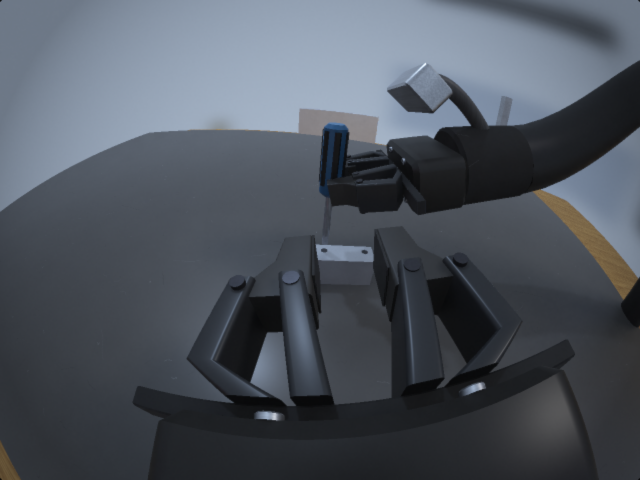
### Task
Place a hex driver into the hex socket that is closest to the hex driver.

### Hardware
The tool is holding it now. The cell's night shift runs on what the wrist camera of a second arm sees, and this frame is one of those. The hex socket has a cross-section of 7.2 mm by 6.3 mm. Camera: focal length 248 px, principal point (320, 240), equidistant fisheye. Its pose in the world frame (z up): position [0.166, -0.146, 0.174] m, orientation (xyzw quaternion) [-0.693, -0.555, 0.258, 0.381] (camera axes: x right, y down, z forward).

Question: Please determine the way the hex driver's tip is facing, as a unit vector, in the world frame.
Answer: [0.00, -0.01, -1.00]

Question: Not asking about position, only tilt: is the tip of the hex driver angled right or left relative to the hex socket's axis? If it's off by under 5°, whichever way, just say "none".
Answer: none

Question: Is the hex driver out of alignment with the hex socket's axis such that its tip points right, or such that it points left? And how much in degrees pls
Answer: 0°

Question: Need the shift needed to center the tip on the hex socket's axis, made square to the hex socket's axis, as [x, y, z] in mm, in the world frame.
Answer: [0.1, 0.0, 0.0]

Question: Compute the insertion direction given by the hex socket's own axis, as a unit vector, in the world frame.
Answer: [0.00, 0.00, -1.00]

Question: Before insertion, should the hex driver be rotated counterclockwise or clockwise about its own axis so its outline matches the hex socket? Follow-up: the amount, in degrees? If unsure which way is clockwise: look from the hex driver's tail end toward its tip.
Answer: Unclear from this view: probably between 35° clockwise and 21° counterclockwise. A closer look or another angle would help.
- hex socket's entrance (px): (324, 250)
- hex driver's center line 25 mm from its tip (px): (327, 220)
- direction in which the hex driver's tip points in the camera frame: [-0.07, 0.81, 0.58]
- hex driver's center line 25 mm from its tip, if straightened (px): (327, 220)
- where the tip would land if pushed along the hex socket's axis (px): (324, 250)
